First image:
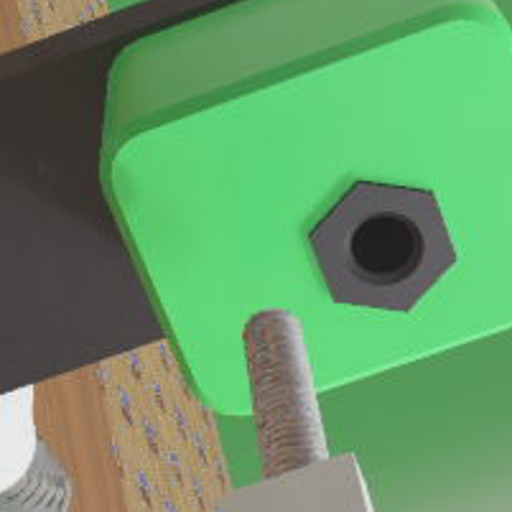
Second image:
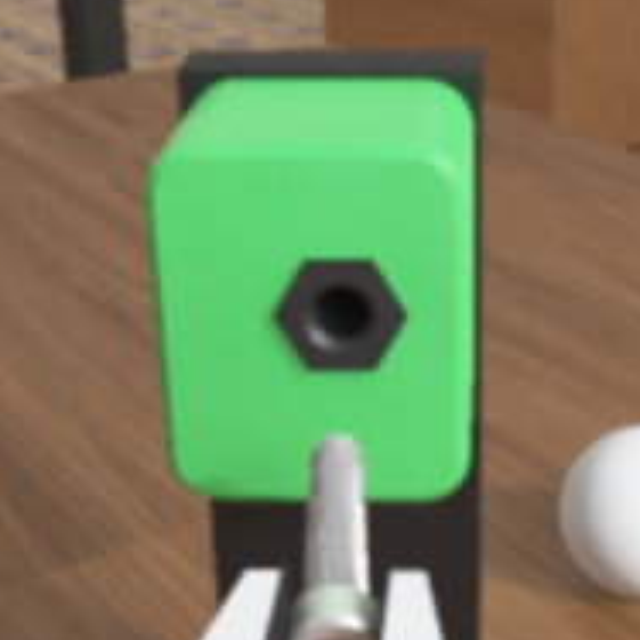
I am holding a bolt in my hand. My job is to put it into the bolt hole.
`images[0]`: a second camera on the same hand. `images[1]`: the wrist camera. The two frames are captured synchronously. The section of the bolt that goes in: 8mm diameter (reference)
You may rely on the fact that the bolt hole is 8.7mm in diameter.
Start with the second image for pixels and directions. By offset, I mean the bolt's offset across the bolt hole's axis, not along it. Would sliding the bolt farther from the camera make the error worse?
Yes
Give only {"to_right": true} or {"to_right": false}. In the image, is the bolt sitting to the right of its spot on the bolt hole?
{"to_right": true}
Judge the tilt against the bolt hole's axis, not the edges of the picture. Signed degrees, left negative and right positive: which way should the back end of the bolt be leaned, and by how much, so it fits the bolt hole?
-5.2°
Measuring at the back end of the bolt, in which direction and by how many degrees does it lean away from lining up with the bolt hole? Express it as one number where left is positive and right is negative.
-5.2°
